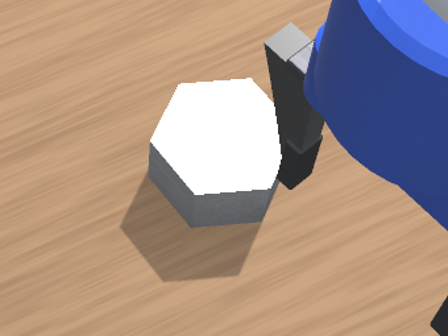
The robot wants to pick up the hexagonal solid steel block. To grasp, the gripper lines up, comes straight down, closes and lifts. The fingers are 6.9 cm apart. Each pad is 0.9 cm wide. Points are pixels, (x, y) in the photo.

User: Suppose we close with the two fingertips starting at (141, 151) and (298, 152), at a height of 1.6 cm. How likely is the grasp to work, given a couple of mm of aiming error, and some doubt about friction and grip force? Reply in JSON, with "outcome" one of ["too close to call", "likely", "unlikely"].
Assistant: {"outcome": "likely"}
